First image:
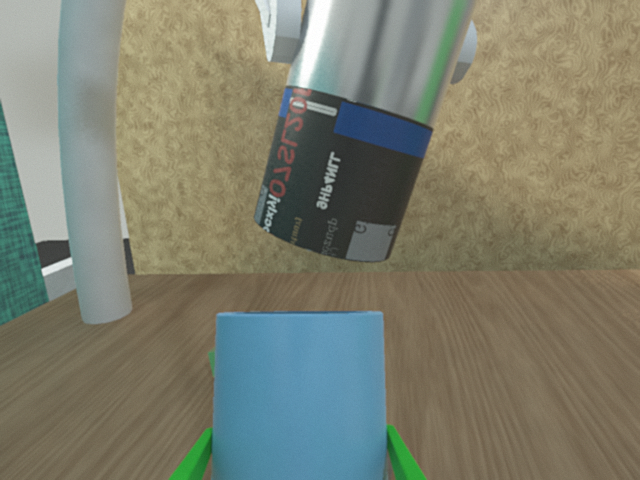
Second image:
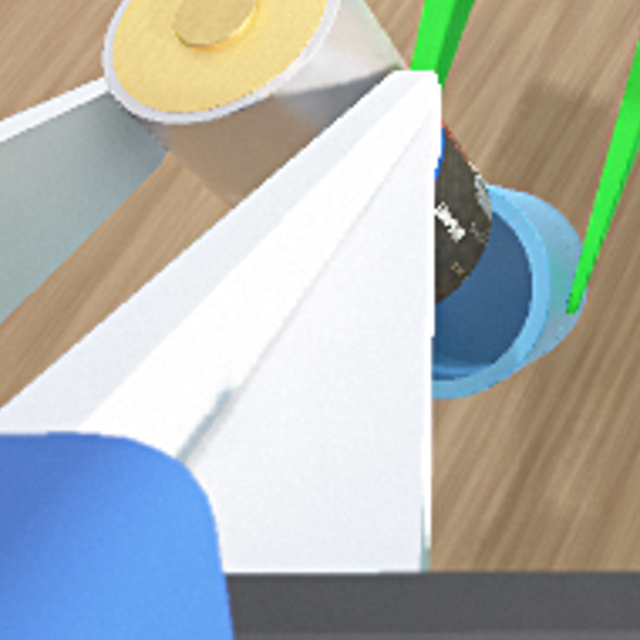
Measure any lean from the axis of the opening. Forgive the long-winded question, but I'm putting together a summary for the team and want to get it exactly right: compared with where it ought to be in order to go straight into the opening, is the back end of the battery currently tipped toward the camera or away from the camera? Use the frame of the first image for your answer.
Toward

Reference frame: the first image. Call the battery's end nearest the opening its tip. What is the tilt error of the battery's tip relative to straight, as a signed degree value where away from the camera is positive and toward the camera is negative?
+25°

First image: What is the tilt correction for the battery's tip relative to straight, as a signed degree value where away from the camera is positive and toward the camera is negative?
-25°

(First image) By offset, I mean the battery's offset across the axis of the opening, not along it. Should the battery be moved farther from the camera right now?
Yes

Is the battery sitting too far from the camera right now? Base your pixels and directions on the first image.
No

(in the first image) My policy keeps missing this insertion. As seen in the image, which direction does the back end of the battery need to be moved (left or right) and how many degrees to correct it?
Left, 16 degrees

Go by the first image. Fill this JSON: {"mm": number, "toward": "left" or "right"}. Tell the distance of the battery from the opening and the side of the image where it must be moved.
{"mm": 5, "toward": "left"}

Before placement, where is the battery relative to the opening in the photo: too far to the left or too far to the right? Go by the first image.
It's too far to the right.
